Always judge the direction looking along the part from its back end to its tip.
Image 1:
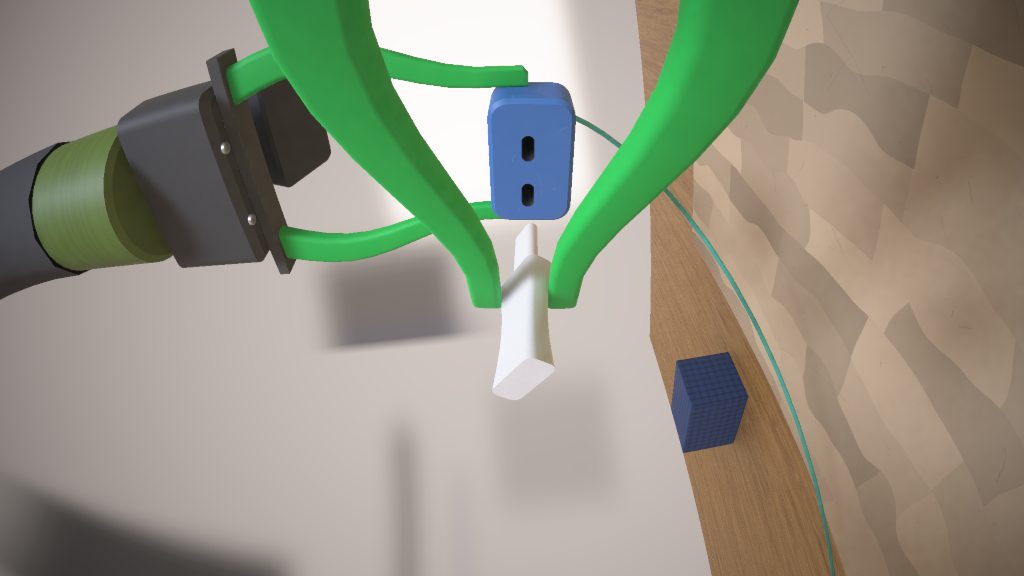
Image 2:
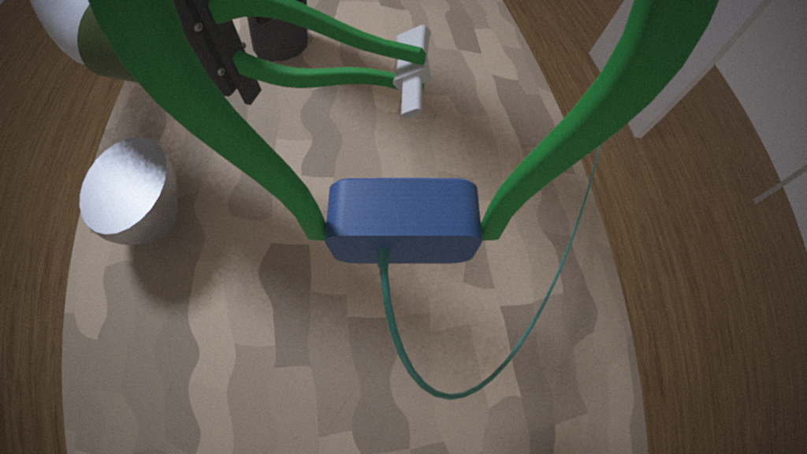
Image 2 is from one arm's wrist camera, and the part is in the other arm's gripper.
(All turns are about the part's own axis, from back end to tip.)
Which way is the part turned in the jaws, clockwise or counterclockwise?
clockwise
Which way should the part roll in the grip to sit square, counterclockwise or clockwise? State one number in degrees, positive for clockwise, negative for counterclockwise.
-31
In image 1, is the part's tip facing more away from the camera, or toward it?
away
